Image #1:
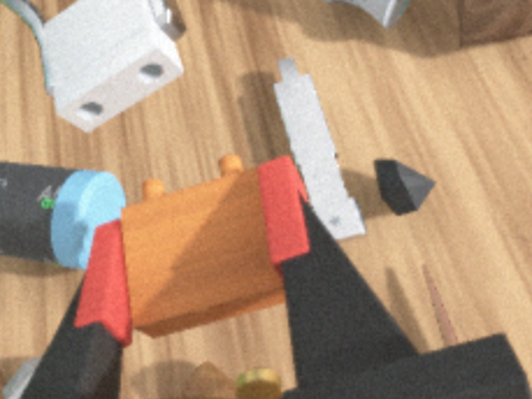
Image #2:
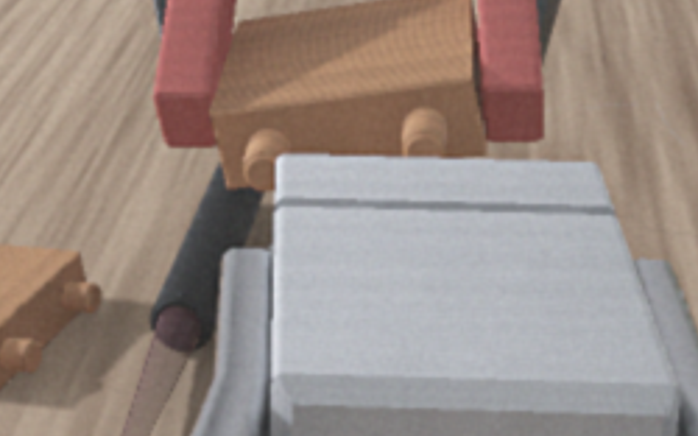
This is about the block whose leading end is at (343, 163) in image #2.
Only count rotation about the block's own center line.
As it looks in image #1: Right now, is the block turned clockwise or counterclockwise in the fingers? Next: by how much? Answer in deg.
clockwise, 7 deg

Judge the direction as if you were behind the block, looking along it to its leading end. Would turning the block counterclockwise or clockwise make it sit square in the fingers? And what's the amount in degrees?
counterclockwise, 7 deg

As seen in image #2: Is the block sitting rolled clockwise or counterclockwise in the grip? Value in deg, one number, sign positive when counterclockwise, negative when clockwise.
7

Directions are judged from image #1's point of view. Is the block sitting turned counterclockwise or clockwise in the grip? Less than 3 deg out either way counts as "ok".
clockwise
